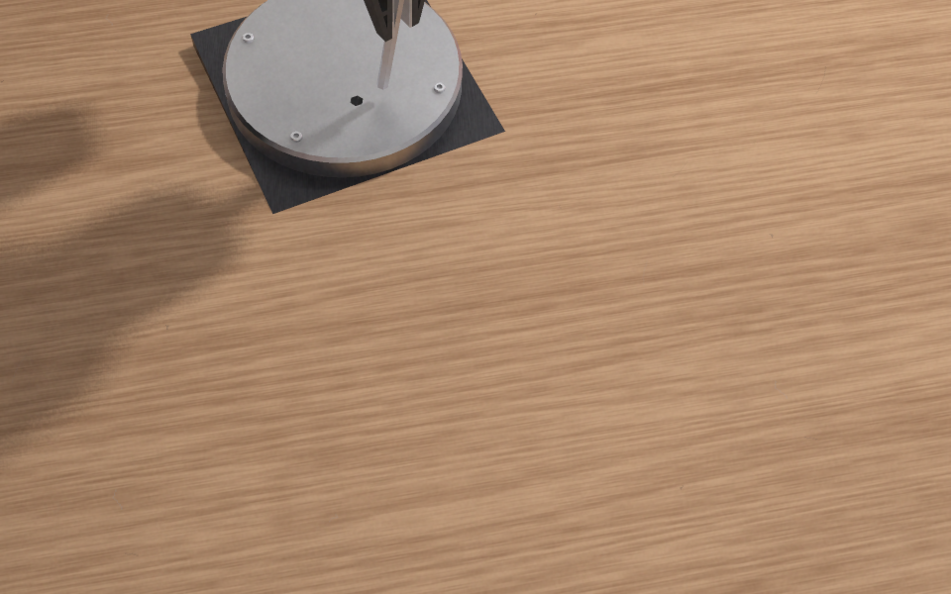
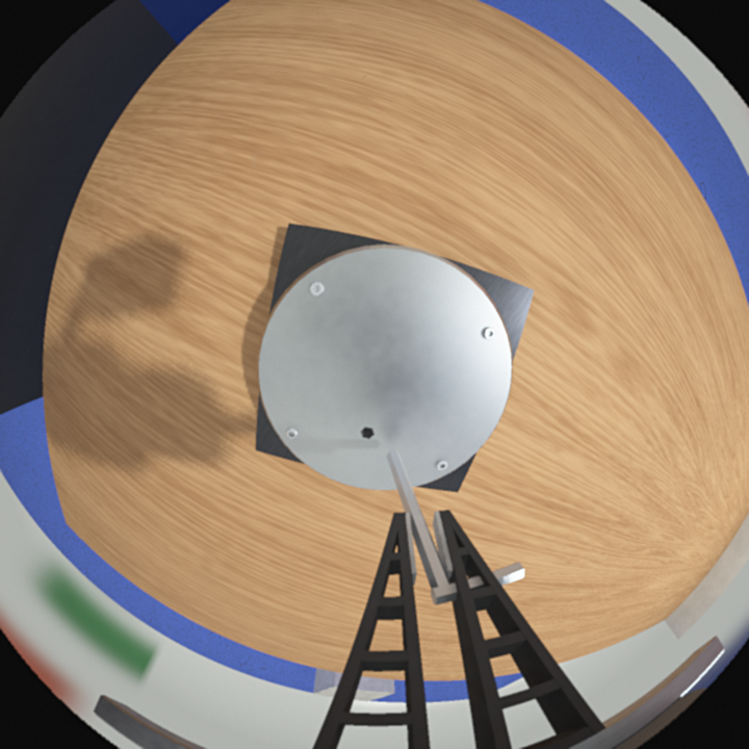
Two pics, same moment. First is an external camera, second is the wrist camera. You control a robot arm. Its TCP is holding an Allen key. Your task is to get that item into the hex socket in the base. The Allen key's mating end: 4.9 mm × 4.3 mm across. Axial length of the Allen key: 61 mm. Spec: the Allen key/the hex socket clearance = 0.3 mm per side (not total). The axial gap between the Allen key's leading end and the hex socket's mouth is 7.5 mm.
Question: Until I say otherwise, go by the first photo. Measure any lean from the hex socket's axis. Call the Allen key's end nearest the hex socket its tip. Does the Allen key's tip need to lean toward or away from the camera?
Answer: It needs to lean away from the camera.
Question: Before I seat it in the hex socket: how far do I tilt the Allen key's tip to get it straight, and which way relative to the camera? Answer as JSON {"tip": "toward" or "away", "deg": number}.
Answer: {"tip": "away", "deg": 3}
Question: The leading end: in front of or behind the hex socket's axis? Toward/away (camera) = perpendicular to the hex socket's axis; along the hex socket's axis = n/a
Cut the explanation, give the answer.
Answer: Behind
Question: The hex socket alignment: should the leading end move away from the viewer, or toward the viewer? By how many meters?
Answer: 0.001 m toward
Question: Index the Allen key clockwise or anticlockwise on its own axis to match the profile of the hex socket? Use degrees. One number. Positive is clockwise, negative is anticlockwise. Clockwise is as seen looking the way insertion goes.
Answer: 14
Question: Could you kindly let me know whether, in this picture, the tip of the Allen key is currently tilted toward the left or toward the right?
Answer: The tip is tilted toward the left.
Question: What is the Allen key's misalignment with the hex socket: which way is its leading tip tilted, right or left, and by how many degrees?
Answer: Left, 9 degrees
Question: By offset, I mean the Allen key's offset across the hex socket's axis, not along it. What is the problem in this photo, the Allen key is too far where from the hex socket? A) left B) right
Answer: B
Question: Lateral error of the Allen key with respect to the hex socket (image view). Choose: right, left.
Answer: Right
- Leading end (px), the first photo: [382, 85]
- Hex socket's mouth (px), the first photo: [356, 100]
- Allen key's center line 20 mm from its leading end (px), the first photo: [388, 50]
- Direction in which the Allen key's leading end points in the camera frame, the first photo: [-0.19, 0.54, 0.82]
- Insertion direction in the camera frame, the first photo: [-0.04, 0.49, 0.87]
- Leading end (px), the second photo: [392, 454]
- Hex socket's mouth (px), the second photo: [367, 432]
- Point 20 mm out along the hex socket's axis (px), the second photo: [365, 461]
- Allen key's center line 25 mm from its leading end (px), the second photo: [409, 500]
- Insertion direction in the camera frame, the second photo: [0.00, -0.29, 0.96]
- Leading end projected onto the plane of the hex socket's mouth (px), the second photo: [391, 444]
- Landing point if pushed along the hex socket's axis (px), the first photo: [382, 97]
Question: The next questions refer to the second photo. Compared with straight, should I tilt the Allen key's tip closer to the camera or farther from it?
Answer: Farther from the camera.
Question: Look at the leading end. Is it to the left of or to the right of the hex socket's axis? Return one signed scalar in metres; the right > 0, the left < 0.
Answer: 0.010
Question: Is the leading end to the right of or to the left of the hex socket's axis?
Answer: Right
